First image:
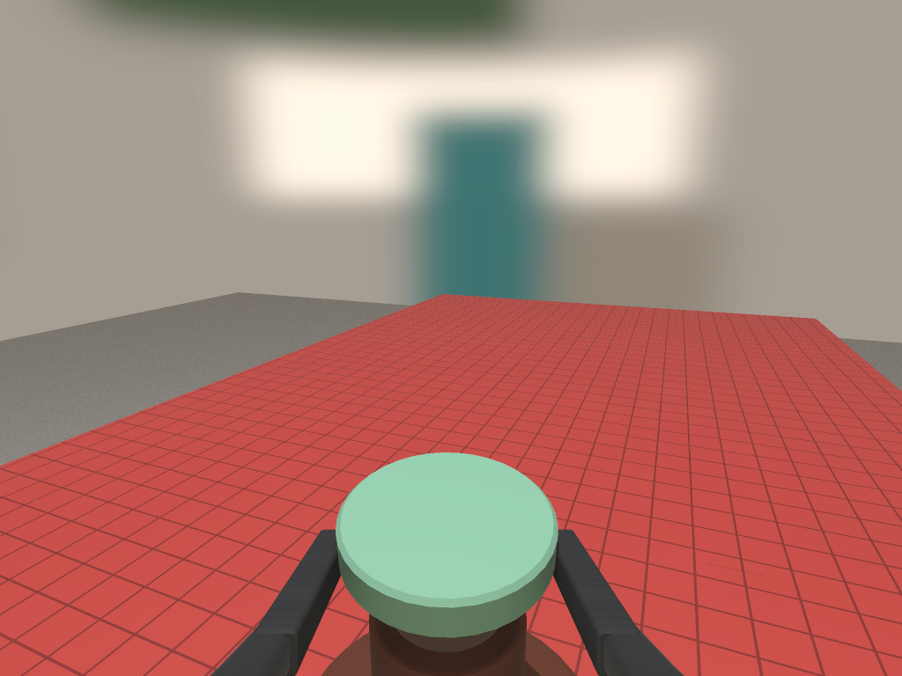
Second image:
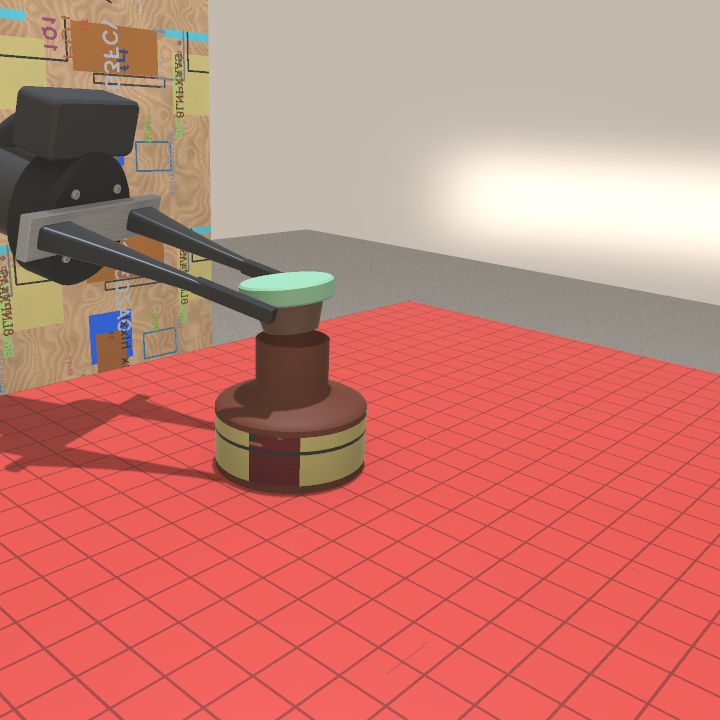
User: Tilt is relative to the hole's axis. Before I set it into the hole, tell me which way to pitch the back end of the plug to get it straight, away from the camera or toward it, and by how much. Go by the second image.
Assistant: Toward the camera by 3°
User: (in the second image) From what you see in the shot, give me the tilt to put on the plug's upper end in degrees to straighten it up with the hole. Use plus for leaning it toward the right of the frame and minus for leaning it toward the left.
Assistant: 7°
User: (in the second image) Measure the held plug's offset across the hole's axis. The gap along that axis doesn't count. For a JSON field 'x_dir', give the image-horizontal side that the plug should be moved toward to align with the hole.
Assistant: right
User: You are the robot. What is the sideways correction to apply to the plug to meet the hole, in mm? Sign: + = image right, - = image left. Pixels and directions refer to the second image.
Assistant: +1 mm
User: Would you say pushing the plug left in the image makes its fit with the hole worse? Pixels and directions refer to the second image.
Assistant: Yes
